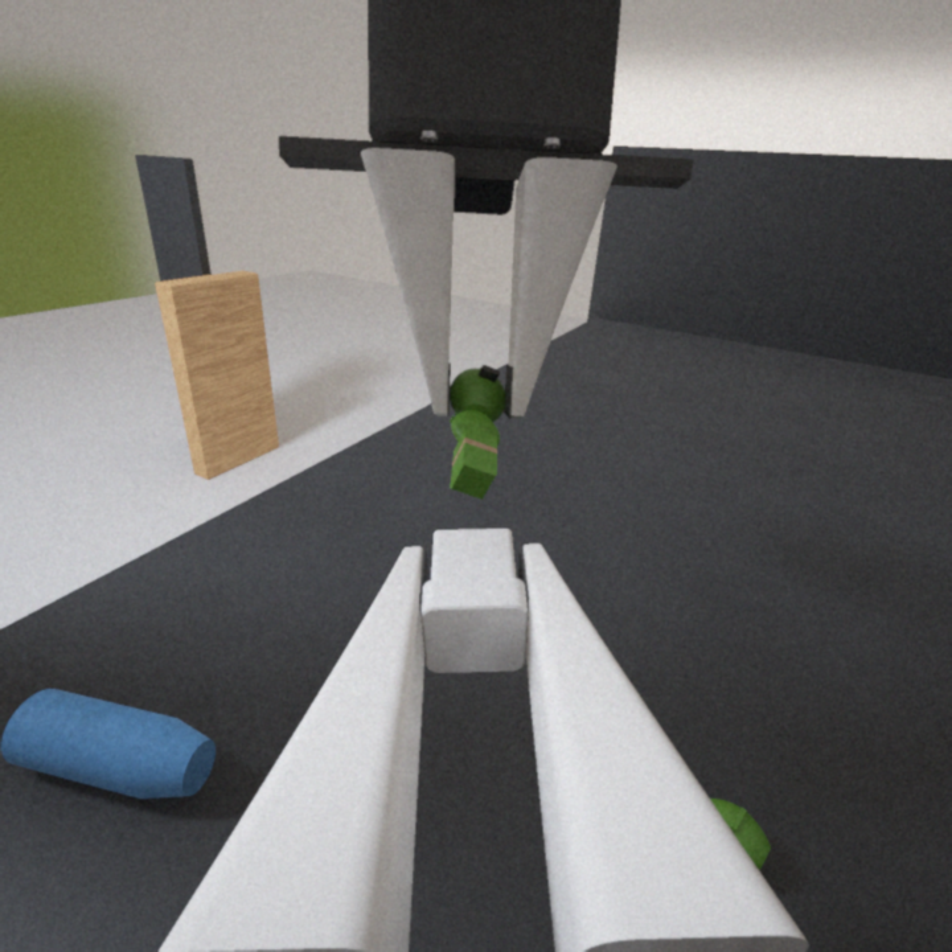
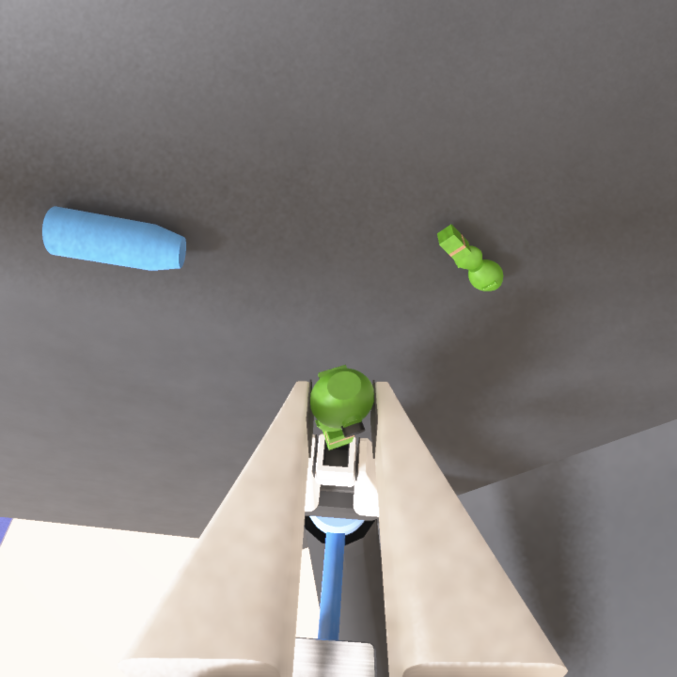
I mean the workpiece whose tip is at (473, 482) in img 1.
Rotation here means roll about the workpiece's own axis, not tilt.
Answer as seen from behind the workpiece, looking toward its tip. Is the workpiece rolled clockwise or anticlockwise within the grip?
anticlockwise

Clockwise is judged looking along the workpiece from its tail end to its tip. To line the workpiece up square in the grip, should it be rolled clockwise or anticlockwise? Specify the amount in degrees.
19.7° clockwise

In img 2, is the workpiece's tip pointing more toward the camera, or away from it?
away

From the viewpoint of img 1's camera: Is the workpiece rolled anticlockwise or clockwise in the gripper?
clockwise

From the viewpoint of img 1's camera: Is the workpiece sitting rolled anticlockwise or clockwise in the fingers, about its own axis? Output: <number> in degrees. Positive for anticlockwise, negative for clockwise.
-19.7
